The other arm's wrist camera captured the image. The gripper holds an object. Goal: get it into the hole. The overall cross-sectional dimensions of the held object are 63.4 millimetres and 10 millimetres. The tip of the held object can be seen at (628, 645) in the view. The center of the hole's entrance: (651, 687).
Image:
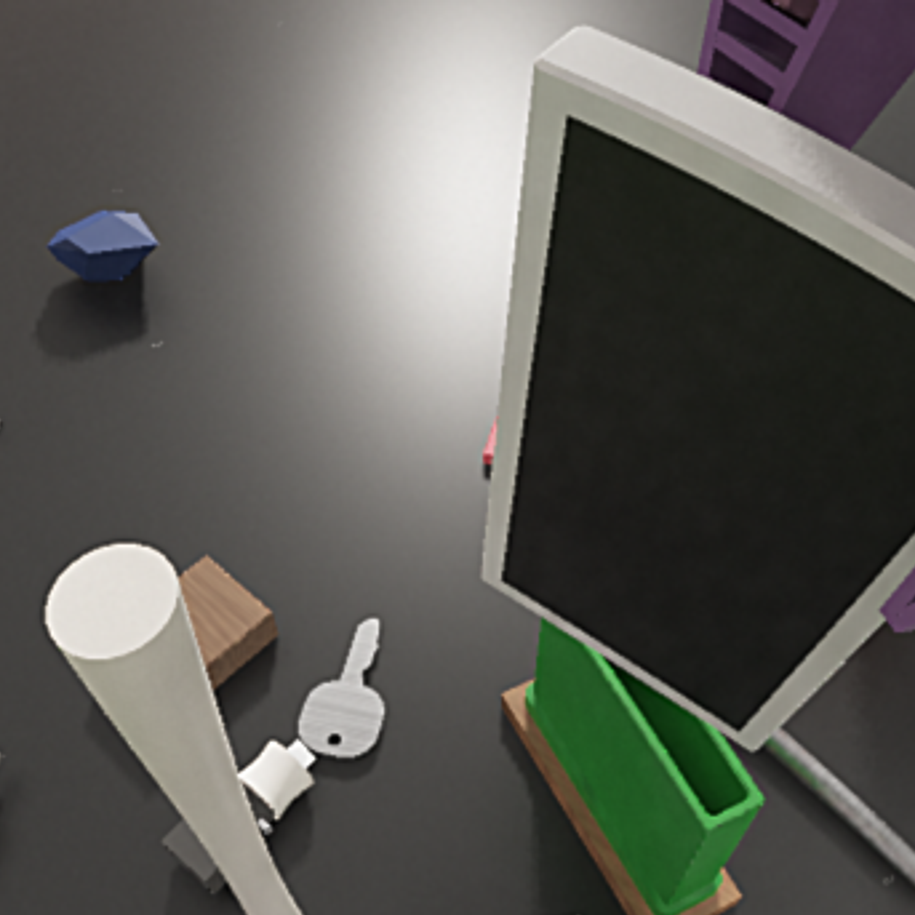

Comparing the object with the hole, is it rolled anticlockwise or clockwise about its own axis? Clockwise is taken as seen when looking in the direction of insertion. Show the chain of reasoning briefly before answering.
Across its bottom, its midline runs from (495, 562) to (762, 732)
Matched to the hole, that would run from (551, 518) to (708, 783)
So it's rolled about 29° anticlockwise
Final answer: anticlockwise

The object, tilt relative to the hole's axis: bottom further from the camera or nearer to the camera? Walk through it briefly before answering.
Bottom at (628, 645)
50 mm back along its center line: (684, 522)
If it were straight, that would be at (670, 474)
The difference has a component of 38.6 px nearer to the camera
At about 4.81 px/mm, that's 38.6 / 4.81 = 8.0 mm
Its upper end leans asin(8.0 / 50) = 9° that way, so its bottom points further from the camera
Final answer: further

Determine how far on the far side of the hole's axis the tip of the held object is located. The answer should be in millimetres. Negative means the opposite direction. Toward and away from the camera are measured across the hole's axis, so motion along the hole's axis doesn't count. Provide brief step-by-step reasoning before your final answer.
Bottom at (628, 645), hole at (651, 687)
Gap along the axis ≈ 23.9 mm
Pushed straight in, it lands at (613, 705)
Its miss has a component of 27.9 px nearer to the camera
Scale that way ≈ 3.99 px/mm
Offset = 27.9 / 3.99 = 7.0 mm
Final answer: -7.0

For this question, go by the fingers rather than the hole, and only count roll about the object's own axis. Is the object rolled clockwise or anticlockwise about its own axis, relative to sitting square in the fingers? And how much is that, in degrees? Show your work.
Across its bottom, its midline runs from (495, 562) to (762, 732)
Square in the fingers, that would run from (551, 519) to (709, 782)
So it's rolled about 28° anticlockwise
Final answer: anticlockwise, 28 degrees

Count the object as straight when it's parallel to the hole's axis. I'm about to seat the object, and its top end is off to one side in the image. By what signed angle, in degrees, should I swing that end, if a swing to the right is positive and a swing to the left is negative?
-5°

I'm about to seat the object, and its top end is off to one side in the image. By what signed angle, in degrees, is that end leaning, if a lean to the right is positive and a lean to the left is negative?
5°

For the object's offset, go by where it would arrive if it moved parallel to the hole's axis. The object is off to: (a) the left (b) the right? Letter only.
a

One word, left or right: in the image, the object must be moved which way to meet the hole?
right

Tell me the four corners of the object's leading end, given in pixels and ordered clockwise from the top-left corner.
(507, 547), (772, 715), (752, 749), (483, 577)

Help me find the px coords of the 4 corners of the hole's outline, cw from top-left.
(556, 587), (596, 570), (752, 796), (710, 818)

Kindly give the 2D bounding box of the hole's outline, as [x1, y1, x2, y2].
[556, 570, 752, 818]

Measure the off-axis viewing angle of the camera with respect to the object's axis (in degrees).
24 degrees
